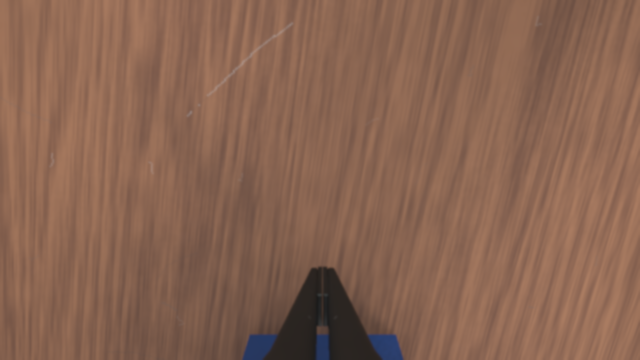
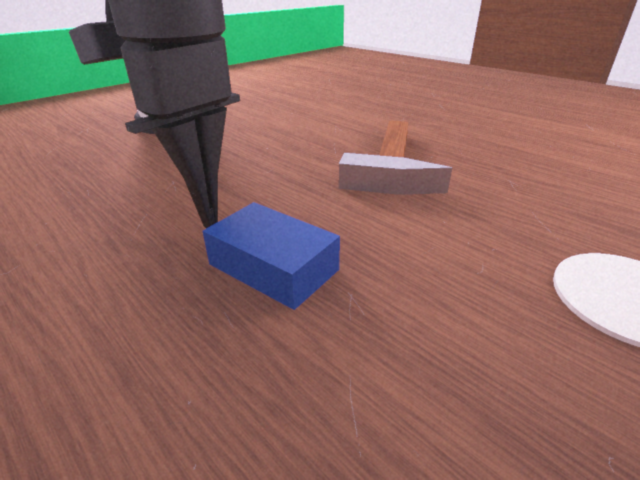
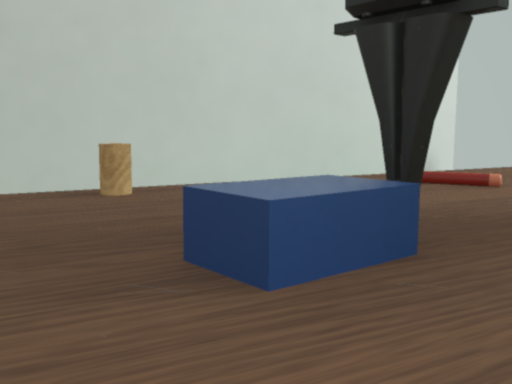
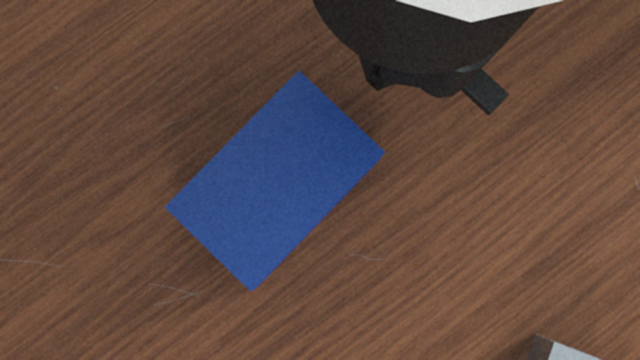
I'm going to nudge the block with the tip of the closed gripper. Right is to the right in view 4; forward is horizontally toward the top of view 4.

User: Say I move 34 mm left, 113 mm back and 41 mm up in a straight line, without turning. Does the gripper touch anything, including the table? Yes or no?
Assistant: Yes
